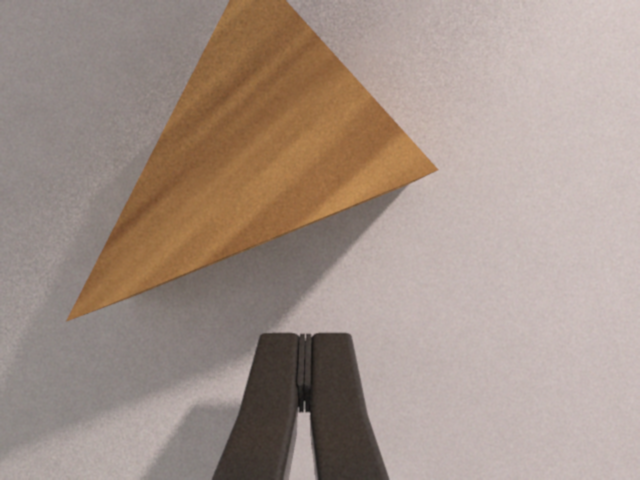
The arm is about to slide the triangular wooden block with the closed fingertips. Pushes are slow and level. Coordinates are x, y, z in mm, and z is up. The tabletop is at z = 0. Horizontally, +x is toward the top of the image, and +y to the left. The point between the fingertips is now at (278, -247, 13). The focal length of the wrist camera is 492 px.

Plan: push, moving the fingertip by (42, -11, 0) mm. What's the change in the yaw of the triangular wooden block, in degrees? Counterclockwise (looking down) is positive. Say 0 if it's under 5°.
20

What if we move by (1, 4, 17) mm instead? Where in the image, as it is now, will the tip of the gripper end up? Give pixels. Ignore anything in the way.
(282, 360)

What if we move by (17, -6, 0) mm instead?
(328, 276)
